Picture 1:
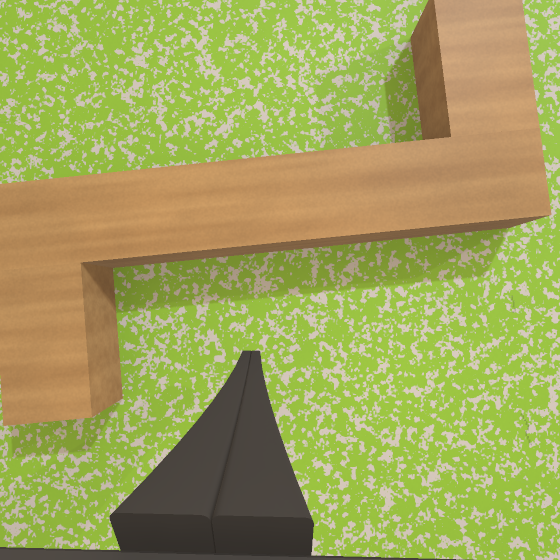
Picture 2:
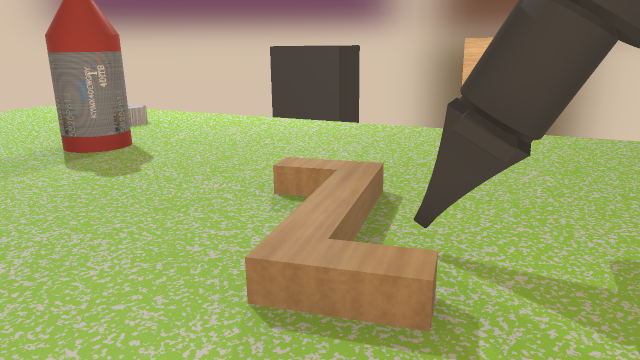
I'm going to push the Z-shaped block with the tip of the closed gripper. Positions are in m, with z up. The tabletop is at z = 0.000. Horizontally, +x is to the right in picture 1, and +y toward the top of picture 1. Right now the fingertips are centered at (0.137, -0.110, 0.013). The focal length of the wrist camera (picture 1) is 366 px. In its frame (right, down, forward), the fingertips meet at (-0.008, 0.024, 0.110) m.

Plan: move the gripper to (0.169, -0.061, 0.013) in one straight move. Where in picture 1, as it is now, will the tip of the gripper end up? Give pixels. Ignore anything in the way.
(358, 195)

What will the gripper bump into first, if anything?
The Z-shaped block
